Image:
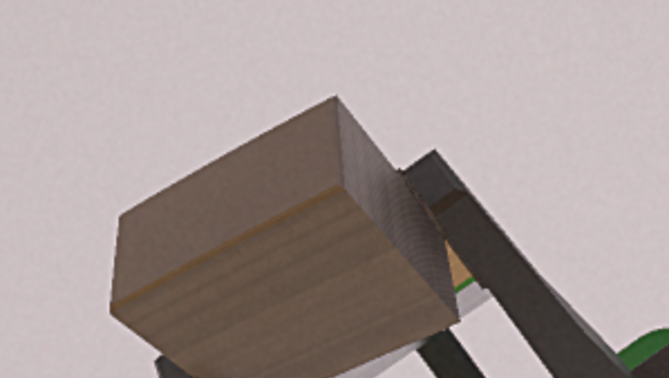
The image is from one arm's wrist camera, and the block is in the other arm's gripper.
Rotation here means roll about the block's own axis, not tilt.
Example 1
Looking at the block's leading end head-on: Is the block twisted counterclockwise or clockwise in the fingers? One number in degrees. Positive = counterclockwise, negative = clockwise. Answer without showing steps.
-17
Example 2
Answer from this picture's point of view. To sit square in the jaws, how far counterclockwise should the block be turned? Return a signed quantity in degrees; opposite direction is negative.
17
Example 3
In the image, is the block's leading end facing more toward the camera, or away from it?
toward
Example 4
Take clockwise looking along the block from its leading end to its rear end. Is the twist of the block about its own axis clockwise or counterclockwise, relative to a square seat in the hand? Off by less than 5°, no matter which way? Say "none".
clockwise
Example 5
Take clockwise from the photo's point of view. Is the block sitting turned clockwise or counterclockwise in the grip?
clockwise
